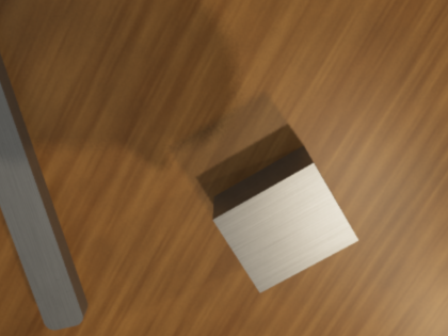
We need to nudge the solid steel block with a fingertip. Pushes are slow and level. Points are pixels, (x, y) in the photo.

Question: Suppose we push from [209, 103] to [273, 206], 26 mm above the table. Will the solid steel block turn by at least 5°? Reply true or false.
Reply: false
